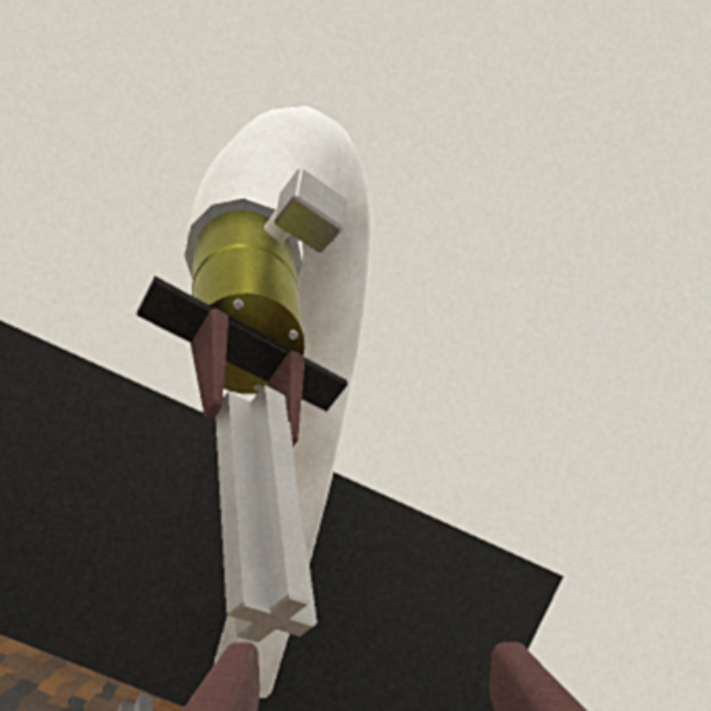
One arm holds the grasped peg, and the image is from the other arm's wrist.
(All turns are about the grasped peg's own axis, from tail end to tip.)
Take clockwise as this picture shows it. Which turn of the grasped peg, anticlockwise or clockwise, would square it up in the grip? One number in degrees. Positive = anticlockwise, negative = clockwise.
+5
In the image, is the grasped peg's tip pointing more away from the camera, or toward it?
toward
